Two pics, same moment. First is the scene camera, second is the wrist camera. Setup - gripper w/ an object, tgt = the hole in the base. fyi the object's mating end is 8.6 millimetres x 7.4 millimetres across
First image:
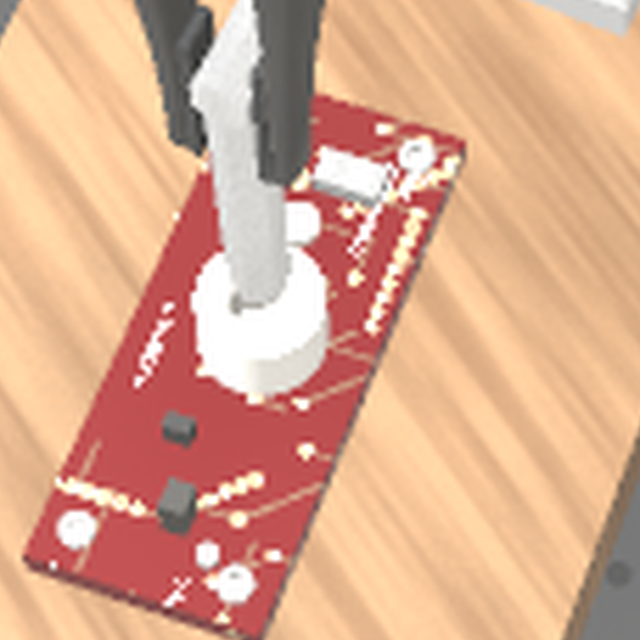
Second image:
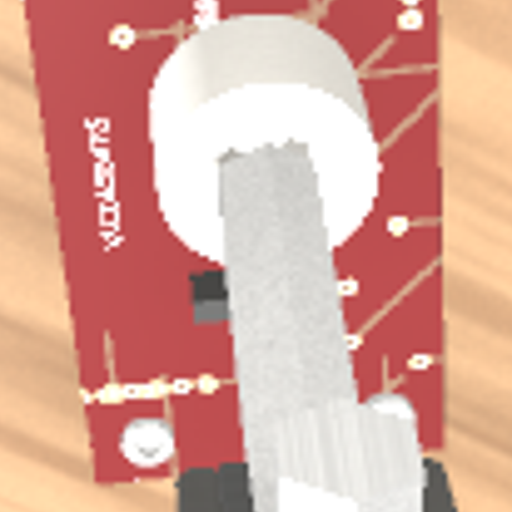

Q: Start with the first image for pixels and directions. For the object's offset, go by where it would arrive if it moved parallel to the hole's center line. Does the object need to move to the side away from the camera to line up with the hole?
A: No
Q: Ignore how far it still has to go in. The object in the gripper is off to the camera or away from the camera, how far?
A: Away from the camera, 1.4 mm.
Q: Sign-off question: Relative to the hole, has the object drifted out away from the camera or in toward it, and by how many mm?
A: Out away from the camera, 1.4 mm
